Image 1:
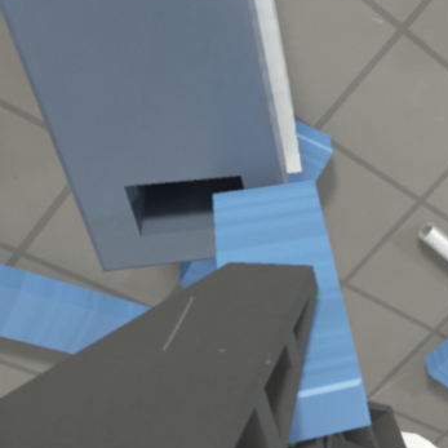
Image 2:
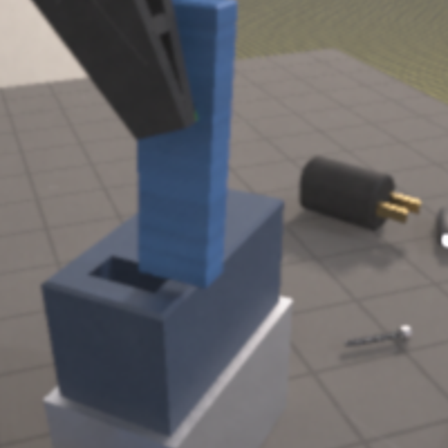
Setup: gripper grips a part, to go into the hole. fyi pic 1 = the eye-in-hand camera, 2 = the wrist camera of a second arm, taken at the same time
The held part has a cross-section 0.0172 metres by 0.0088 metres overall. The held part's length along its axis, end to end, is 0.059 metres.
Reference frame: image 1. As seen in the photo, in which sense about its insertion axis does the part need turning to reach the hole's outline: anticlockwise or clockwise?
clockwise

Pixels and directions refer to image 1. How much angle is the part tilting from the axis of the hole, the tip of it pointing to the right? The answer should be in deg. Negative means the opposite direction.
-1

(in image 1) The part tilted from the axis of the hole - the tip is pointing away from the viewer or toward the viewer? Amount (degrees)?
away, 4 degrees

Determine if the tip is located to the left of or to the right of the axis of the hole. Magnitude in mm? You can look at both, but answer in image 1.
right, 13.1 mm

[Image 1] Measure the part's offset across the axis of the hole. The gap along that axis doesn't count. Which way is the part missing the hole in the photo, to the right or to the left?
It's missing it to the right.
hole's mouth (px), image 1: (190, 205)
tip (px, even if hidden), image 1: (269, 206)
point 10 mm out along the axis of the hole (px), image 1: (189, 236)
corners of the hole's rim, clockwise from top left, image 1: (123, 186), (241, 175), (252, 224), (140, 236)
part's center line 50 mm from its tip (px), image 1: (295, 377)
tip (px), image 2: (180, 273)
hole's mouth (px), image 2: (132, 273)
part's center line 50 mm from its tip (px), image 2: (185, 47)
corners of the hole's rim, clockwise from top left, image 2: (86, 274), (111, 255), (177, 272), (154, 293)
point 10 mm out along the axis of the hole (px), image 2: (128, 236)
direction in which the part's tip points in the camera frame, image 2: [-0.03, 0.85, 0.52]
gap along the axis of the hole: 3.4 mm
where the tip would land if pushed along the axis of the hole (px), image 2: (181, 285)
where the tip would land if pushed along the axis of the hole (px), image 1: (268, 196)
